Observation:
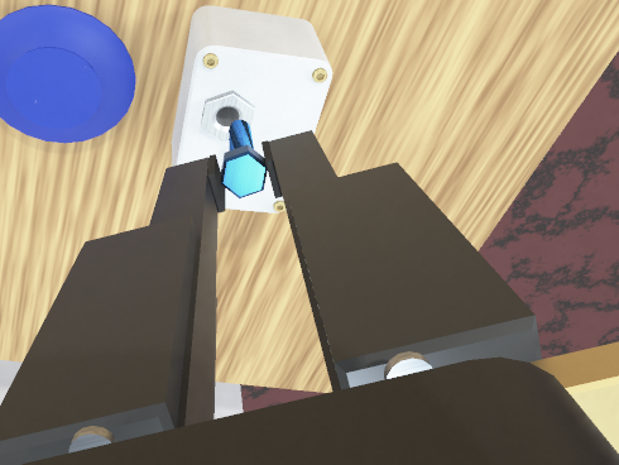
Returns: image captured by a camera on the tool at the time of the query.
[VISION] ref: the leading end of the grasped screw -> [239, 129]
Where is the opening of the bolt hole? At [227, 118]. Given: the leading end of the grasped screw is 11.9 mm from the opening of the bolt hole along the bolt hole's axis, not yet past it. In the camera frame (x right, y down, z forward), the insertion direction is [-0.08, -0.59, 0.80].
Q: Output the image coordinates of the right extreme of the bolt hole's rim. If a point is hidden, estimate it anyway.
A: [239, 117]
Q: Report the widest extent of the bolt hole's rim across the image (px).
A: 24
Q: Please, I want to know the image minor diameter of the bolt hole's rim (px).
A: 20
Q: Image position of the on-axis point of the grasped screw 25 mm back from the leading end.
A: [241, 148]
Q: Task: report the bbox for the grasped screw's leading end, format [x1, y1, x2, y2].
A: [229, 119, 250, 140]
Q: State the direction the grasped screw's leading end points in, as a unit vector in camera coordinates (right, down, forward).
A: [-0.01, -0.28, 0.96]
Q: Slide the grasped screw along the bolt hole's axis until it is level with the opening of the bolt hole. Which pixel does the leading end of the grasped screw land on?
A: [236, 112]
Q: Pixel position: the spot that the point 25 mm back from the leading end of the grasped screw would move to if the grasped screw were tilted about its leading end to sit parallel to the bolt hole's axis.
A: [246, 171]
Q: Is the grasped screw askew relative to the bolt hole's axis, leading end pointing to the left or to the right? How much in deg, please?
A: 1° right
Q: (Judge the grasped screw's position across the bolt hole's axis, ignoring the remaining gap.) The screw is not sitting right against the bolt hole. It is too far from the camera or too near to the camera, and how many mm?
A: Too near to the camera, by 2 mm.
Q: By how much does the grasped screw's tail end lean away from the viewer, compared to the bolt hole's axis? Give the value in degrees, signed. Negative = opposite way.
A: -20
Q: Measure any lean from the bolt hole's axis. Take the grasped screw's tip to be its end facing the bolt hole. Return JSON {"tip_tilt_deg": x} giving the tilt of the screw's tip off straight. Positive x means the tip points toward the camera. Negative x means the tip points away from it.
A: {"tip_tilt_deg": -20}
